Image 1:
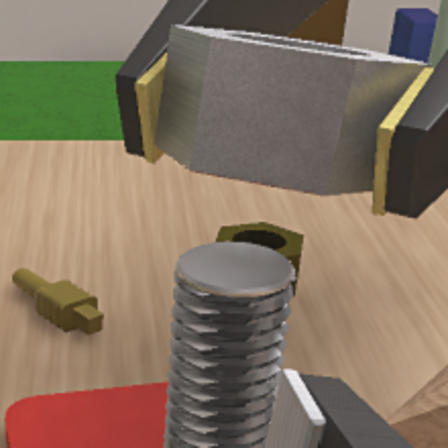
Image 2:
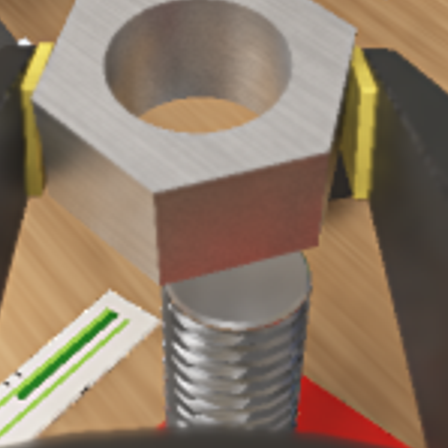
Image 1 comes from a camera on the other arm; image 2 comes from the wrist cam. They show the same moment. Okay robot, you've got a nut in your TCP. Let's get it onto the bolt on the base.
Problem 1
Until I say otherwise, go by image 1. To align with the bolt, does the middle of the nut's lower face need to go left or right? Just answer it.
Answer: Left
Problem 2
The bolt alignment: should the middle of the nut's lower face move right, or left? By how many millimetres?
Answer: 5 mm left
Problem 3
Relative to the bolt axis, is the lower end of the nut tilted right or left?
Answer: Left
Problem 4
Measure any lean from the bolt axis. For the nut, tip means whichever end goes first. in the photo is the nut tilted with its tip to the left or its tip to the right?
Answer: left
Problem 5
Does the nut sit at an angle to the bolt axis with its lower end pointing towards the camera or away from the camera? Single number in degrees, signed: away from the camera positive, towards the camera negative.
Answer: -10
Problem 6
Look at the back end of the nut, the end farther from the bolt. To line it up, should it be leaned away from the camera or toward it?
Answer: Toward it
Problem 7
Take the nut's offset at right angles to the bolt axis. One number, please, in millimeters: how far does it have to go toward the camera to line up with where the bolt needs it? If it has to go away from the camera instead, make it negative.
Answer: -4 mm
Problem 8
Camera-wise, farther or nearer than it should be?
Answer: Nearer
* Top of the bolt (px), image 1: (235,264)
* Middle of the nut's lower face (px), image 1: (271,167)
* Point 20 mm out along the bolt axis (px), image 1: (245,163)
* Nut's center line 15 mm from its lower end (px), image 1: (290,78)
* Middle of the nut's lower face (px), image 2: (199,160)
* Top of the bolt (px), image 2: (237,270)
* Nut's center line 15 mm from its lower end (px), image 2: (198,89)
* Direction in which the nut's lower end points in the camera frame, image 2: [-0.02, 0.63, 0.78]
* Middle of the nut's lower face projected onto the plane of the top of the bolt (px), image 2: (198,264)
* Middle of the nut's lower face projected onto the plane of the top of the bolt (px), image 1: (259,274)
